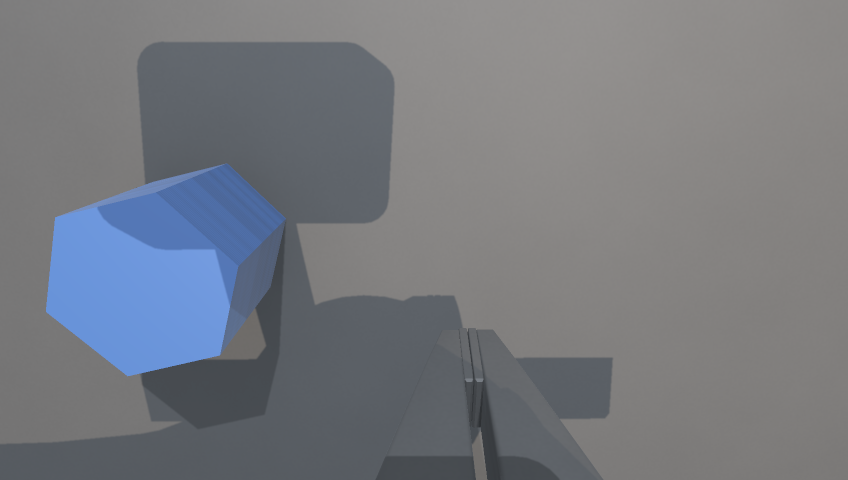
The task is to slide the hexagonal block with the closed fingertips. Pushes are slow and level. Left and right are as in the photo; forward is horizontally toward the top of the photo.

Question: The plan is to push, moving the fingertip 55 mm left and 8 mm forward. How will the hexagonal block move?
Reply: It slides, and turns clockwise by about 25° (seen from above).

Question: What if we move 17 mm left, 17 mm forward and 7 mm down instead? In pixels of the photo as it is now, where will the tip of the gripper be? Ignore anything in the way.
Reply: (389, 266)

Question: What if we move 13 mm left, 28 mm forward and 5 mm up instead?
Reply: (404, 232)
